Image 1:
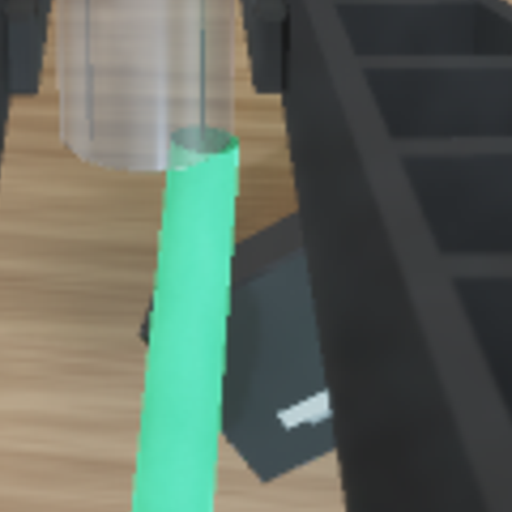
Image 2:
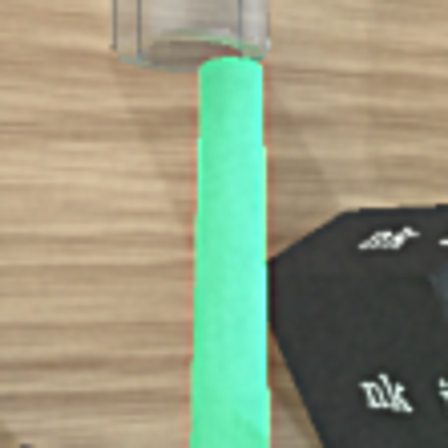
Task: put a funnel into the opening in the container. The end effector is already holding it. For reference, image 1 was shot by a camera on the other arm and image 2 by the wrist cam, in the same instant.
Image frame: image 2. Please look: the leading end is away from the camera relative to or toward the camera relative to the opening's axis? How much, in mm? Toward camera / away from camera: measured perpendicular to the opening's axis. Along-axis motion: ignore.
3 mm away

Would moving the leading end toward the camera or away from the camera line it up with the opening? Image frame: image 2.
toward

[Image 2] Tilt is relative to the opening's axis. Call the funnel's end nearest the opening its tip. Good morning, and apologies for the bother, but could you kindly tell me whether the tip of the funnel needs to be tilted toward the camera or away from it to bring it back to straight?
Toward

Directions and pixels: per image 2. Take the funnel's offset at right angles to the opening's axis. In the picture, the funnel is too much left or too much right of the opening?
Too much right

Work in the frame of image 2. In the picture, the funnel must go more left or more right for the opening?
More left

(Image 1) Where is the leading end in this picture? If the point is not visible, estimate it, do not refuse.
[205, 139]

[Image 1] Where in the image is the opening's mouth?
[146, 132]

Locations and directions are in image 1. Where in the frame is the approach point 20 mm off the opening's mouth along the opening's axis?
[147, 350]

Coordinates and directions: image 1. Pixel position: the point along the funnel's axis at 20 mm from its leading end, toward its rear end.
[185, 366]

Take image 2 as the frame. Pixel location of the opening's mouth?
[190, 54]

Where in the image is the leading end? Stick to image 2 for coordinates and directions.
[231, 68]

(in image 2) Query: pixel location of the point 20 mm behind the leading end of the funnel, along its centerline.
[230, 284]

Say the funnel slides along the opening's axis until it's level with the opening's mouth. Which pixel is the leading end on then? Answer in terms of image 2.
[231, 63]

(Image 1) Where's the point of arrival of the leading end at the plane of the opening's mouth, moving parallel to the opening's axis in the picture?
[205, 134]

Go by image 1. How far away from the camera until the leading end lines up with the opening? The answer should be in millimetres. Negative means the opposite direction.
0

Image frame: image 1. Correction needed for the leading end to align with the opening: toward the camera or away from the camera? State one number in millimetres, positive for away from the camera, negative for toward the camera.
0
